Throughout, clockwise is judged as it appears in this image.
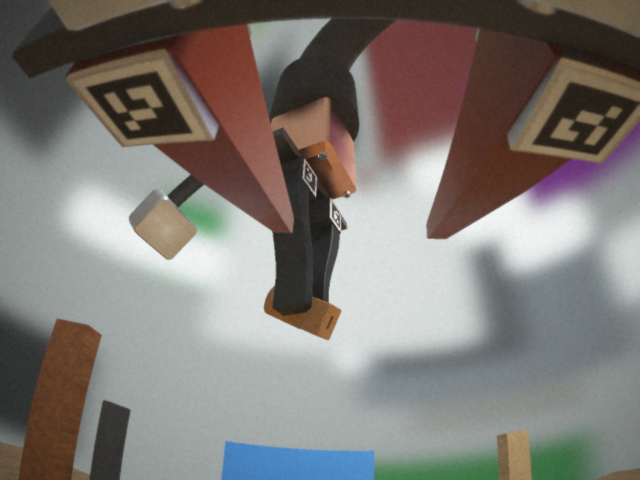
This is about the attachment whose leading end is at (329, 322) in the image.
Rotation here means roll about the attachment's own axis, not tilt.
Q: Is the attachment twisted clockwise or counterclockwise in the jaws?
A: counterclockwise
